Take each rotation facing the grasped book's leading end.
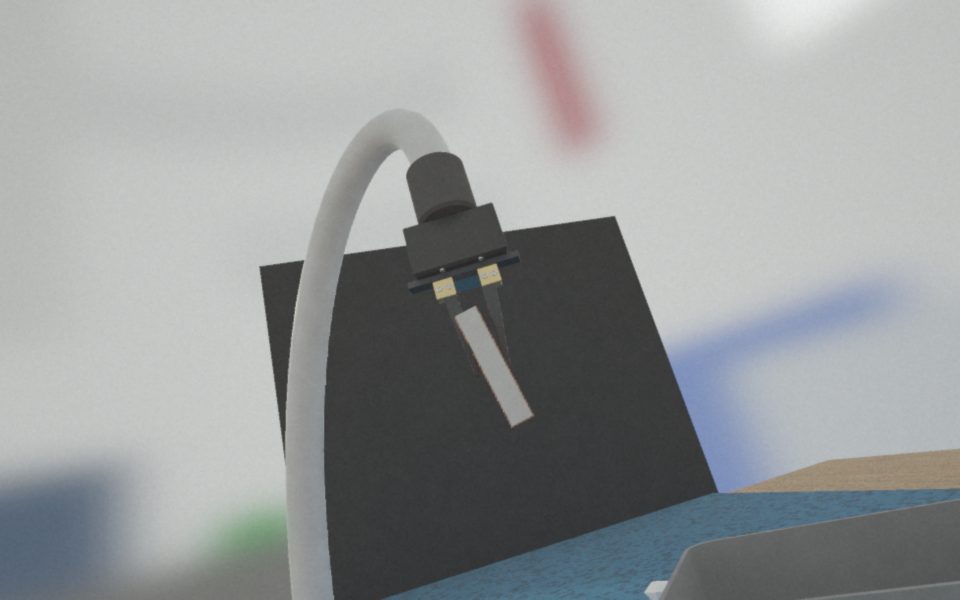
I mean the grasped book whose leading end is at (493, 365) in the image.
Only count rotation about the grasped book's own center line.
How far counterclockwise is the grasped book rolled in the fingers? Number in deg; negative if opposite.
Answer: 11.1
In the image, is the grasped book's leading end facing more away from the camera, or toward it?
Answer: Toward
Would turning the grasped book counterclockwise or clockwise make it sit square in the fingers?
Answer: Clockwise
